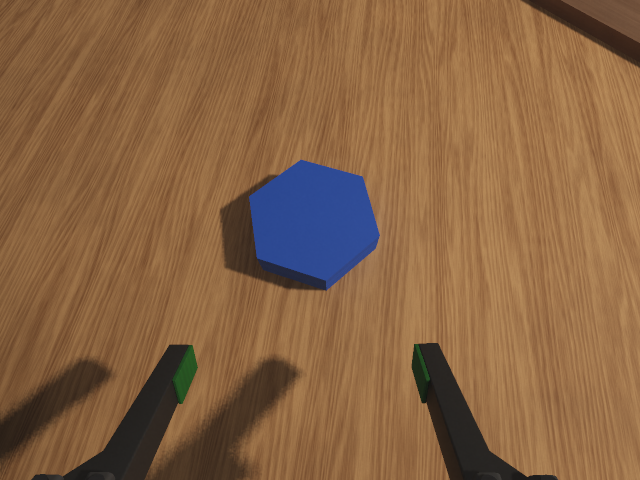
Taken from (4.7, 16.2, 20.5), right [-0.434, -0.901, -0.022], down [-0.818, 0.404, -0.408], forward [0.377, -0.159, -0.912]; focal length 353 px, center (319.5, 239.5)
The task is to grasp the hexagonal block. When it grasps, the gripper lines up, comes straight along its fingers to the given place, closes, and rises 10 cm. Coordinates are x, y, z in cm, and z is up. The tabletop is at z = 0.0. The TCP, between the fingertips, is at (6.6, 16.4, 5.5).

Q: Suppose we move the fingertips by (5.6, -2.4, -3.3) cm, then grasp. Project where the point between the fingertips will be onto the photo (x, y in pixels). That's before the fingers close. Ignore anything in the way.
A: (303, 248)

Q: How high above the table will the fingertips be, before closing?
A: 2.2 cm

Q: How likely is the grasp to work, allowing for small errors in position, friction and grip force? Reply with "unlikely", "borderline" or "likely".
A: unlikely

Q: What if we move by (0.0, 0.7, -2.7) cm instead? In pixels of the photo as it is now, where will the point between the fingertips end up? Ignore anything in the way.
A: (293, 368)

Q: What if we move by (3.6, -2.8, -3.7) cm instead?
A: (325, 278)

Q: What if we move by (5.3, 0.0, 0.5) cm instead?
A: (253, 242)

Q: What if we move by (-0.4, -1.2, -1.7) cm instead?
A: (333, 355)
